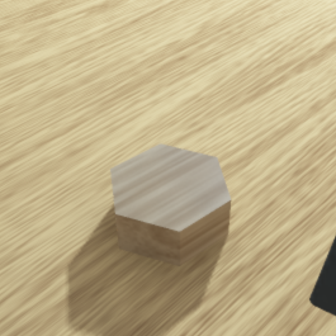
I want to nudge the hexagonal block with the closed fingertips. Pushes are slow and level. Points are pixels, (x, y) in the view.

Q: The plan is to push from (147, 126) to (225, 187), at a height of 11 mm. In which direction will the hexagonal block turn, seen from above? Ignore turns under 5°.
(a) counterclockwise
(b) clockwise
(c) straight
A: b

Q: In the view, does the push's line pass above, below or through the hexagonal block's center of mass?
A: Above it

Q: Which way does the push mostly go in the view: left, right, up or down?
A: right
